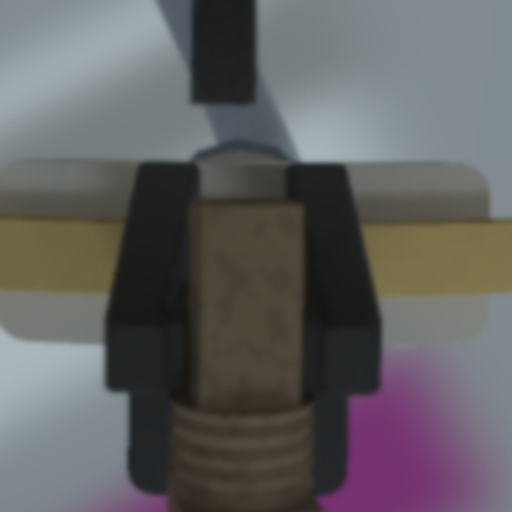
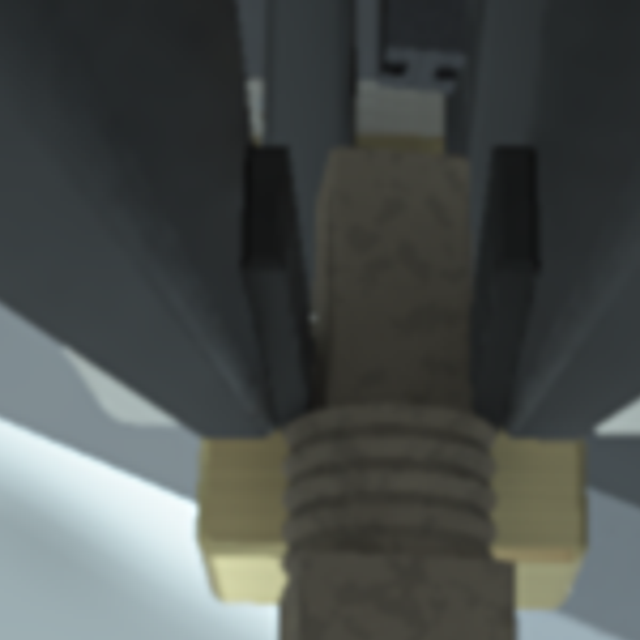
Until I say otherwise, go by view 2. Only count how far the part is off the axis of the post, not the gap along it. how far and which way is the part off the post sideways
2.3 mm left
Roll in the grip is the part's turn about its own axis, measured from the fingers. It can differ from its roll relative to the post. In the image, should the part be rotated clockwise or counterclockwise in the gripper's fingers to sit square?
counterclockwise
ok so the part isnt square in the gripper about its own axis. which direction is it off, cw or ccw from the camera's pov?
cw
